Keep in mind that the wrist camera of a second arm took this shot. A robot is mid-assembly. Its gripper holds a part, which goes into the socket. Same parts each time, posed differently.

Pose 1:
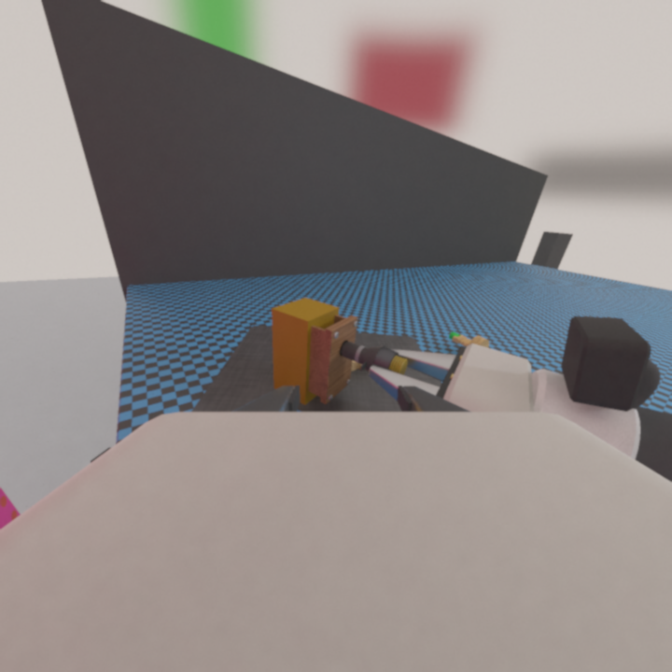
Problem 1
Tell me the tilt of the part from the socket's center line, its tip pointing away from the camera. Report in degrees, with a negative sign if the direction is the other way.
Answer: 0.0
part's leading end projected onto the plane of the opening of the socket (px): [344, 348]

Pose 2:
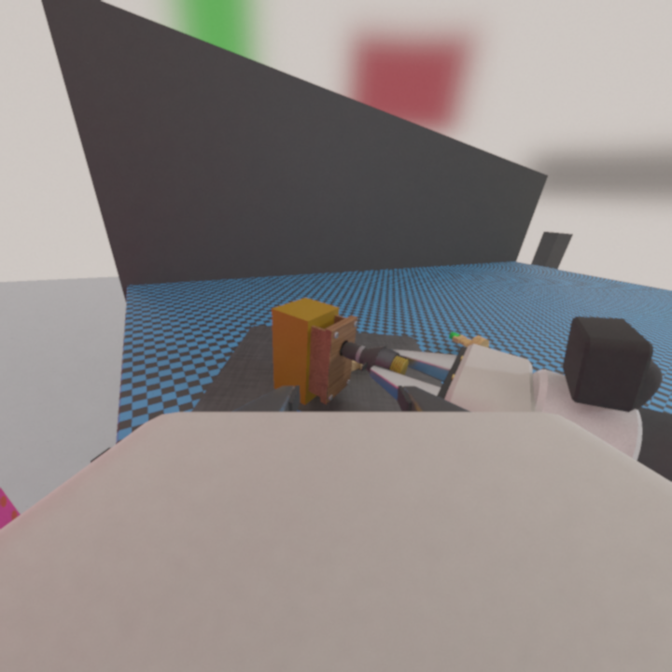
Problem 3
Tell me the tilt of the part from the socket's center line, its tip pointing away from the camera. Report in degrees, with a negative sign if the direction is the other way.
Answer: 0.0
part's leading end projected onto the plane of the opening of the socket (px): [344, 348]

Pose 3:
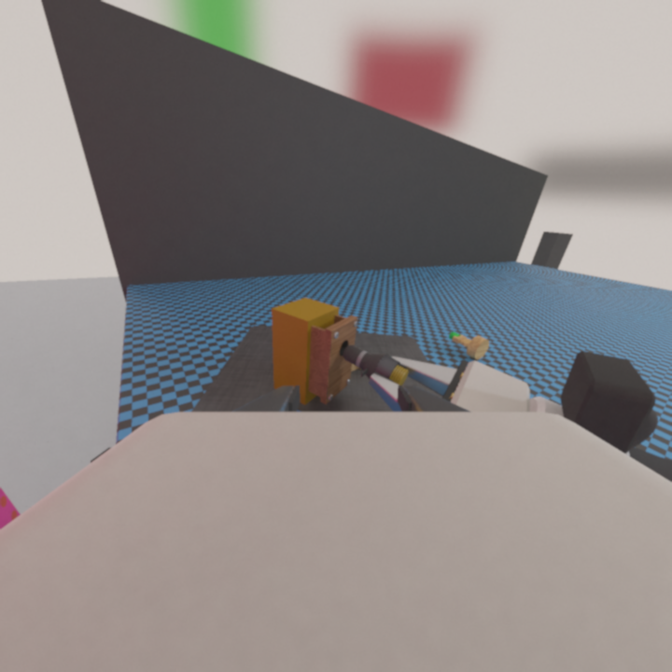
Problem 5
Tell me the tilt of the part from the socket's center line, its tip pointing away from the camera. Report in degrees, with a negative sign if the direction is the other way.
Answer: -2.3
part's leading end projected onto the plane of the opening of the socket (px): [343, 350]

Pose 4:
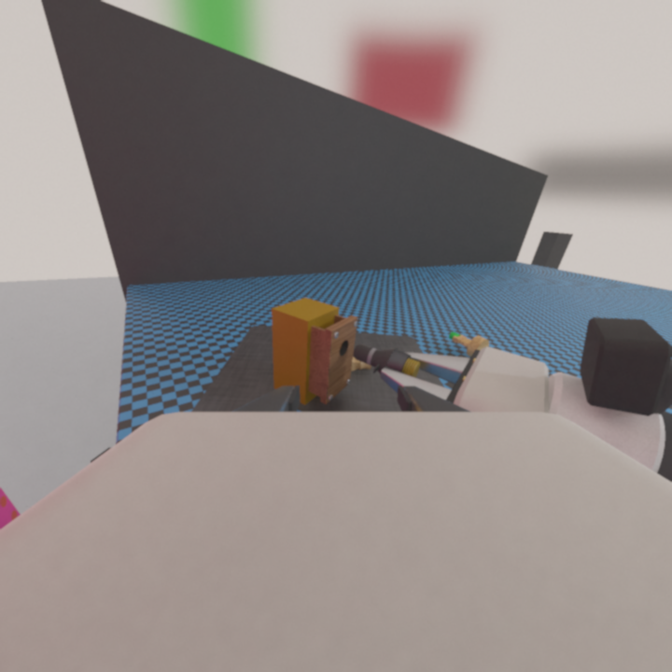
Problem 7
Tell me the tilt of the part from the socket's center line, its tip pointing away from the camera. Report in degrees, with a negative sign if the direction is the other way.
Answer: 0.0
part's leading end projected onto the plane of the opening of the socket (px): [347, 347]

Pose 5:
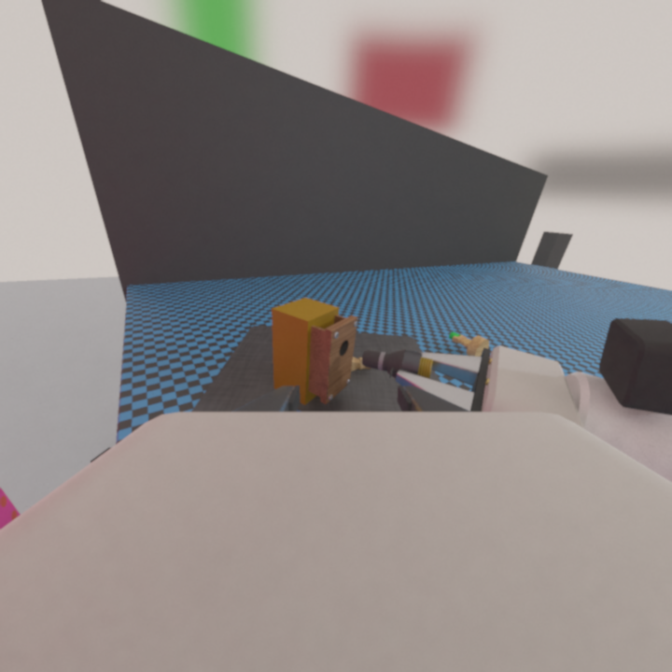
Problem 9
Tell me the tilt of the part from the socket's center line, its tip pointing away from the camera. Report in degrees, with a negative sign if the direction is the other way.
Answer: -5.6
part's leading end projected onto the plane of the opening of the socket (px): [343, 349]
